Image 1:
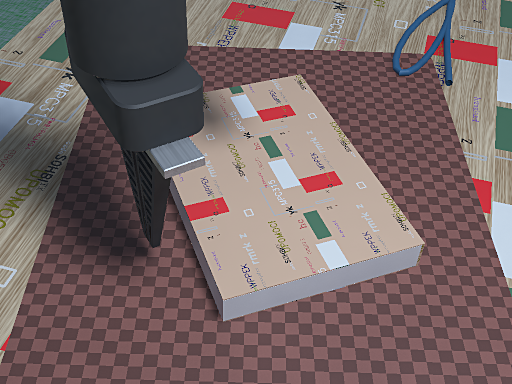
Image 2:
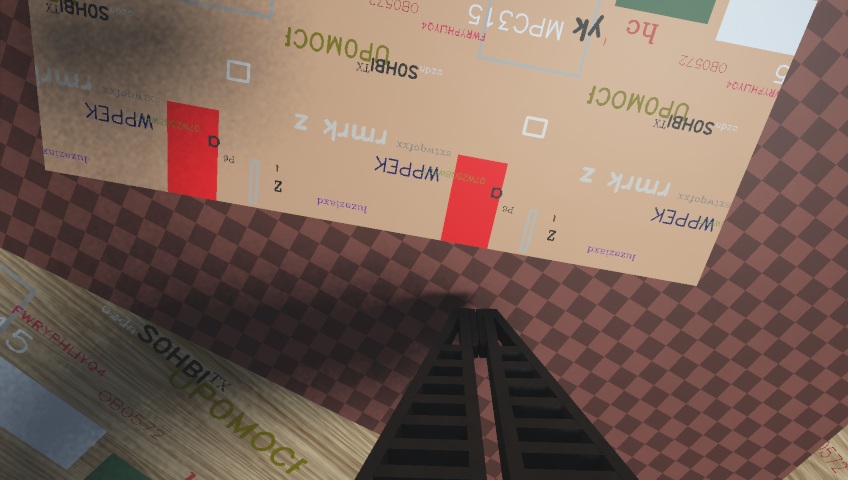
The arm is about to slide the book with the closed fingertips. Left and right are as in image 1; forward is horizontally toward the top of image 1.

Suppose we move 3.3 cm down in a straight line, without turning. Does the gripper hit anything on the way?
Yes.
